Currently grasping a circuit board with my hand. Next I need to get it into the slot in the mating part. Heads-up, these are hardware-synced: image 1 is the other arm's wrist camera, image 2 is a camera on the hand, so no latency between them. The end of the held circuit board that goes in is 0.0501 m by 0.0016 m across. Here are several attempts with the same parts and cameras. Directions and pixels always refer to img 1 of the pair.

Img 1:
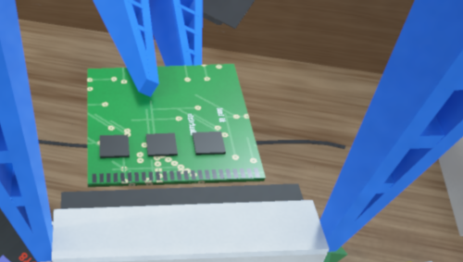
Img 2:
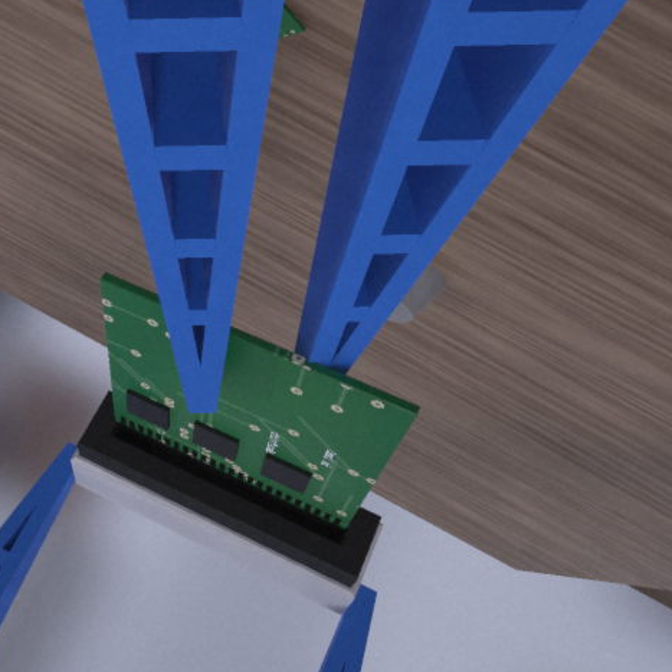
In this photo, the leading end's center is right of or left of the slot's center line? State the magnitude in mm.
right, 0.4 mm

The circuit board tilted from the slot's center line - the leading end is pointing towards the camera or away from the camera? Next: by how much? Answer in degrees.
0°

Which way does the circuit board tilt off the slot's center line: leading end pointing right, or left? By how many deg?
0°

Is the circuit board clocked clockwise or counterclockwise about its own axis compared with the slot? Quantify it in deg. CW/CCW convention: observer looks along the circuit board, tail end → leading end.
0°

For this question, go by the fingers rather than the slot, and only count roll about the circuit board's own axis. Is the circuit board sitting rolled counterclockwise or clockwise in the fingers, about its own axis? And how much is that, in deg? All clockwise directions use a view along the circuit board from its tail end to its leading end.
clockwise, 28°
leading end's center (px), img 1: [176, 183]
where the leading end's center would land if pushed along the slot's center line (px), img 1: [179, 202]
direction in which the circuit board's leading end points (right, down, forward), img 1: [0.03, 0.77, -0.64]

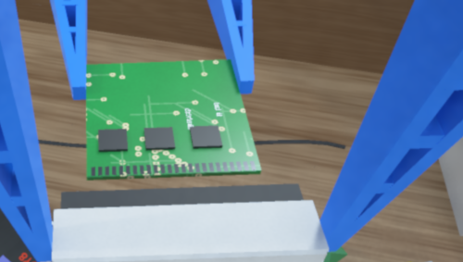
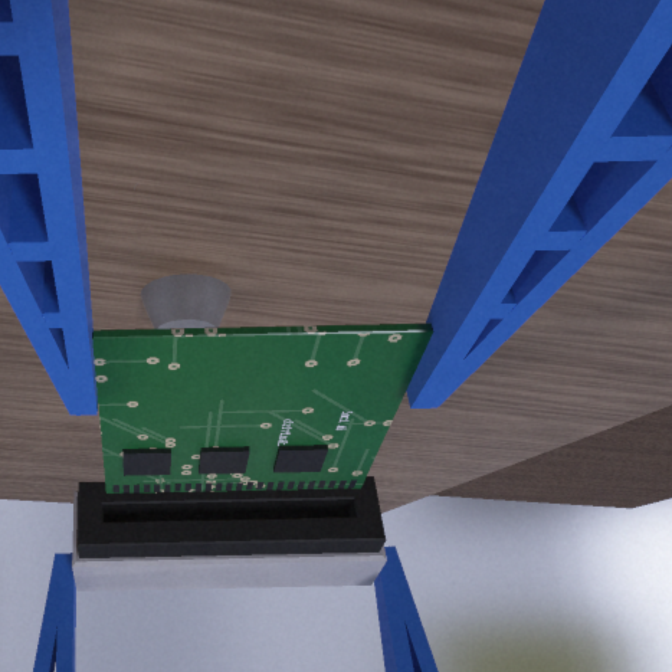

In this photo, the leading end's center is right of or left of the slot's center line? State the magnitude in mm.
0.0 mm

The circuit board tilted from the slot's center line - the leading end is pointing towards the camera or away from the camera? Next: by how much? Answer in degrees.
0°

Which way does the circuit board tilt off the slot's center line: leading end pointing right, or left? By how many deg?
0°

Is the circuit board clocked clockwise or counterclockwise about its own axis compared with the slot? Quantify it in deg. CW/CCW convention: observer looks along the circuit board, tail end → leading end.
0°

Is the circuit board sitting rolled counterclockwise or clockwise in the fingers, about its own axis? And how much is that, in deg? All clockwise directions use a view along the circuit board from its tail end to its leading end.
0°
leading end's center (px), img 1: [173, 175]
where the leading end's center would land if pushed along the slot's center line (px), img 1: [177, 204]
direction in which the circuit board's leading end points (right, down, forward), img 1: [0.03, 0.77, -0.64]

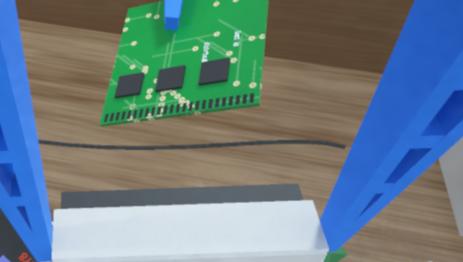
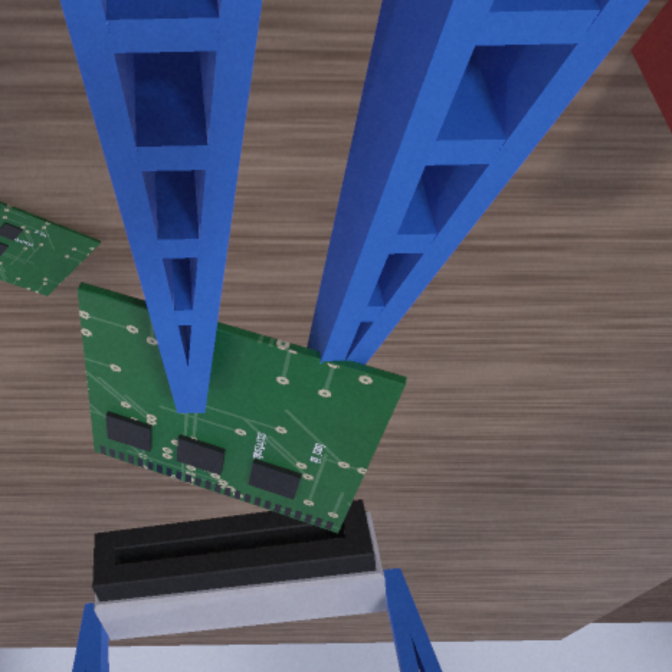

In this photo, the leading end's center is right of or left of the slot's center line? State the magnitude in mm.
right, 2.8 mm

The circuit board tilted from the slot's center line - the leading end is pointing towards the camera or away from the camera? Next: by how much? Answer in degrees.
away, 8°

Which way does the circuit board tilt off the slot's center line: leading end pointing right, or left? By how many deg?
left, 14°

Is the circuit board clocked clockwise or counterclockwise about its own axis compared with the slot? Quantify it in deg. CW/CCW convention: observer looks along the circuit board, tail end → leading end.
clockwise, 22°

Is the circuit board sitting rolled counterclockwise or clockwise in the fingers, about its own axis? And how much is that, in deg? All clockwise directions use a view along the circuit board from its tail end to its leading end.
clockwise, 22°
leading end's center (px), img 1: [174, 115]
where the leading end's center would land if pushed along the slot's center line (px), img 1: [186, 189]
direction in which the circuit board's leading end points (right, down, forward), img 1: [-0.19, 0.86, -0.48]

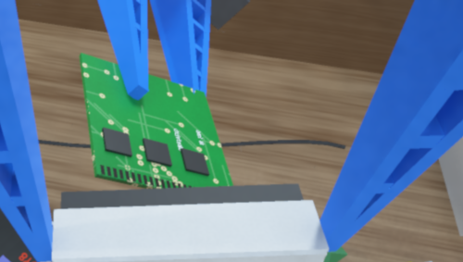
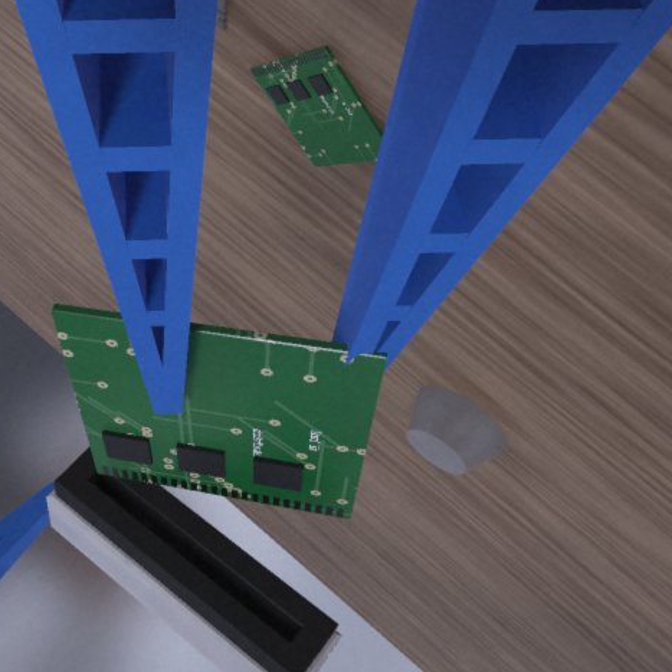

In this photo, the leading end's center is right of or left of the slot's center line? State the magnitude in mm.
left, 1.3 mm

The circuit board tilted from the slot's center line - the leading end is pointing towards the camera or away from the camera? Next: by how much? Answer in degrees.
away, 5°

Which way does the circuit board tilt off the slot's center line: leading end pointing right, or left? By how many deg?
right, 4°

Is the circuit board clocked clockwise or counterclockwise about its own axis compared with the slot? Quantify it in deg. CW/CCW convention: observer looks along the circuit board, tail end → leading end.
counterclockwise, 27°

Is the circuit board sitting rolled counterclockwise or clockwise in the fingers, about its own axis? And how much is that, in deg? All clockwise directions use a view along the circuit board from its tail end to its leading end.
clockwise, 15°
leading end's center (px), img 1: [171, 193]
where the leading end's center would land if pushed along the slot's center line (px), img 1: [175, 224]
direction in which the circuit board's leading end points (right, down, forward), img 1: [0.11, 0.81, -0.58]

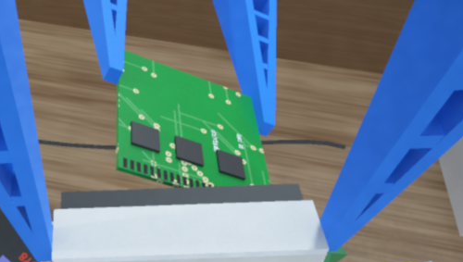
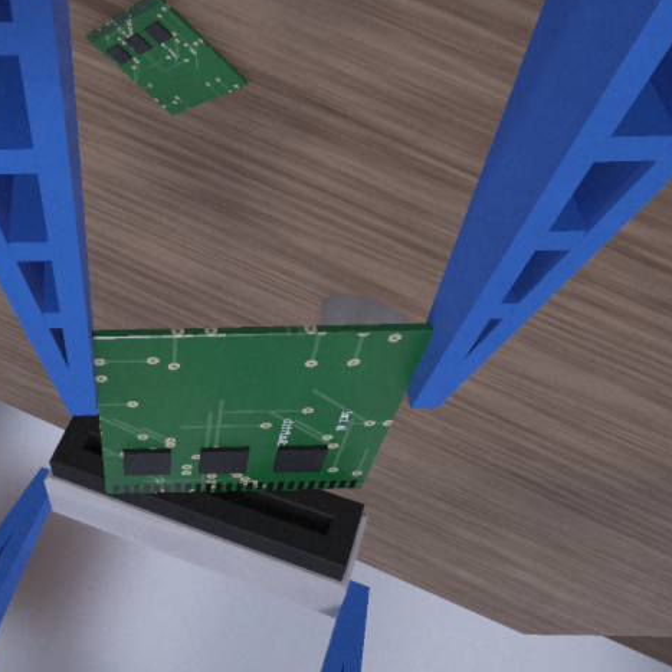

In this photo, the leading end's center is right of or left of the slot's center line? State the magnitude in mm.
right, 6.5 mm

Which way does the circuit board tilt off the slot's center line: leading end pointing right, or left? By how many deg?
left, 2°

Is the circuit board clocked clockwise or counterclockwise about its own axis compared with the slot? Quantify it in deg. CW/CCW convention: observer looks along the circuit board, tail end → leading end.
counterclockwise, 24°

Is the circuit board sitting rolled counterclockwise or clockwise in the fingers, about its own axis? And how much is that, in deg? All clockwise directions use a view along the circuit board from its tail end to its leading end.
0°
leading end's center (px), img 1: [200, 193]
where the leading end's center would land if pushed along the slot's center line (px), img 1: [201, 202]
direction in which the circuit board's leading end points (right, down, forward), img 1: [-0.01, 0.77, -0.63]
